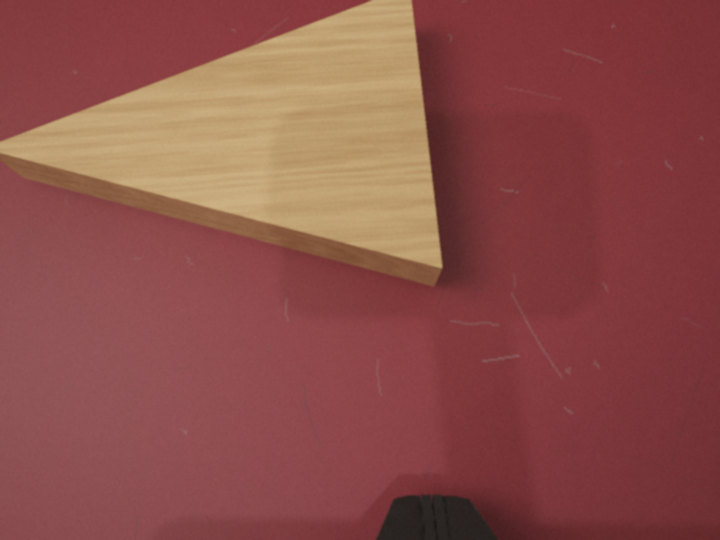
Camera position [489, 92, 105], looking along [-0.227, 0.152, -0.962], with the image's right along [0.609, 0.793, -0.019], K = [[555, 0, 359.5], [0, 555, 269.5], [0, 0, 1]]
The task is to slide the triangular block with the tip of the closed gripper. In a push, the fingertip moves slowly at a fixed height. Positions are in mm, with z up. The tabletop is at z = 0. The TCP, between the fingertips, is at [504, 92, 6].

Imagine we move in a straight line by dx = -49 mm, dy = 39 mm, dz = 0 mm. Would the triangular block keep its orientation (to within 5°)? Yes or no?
No
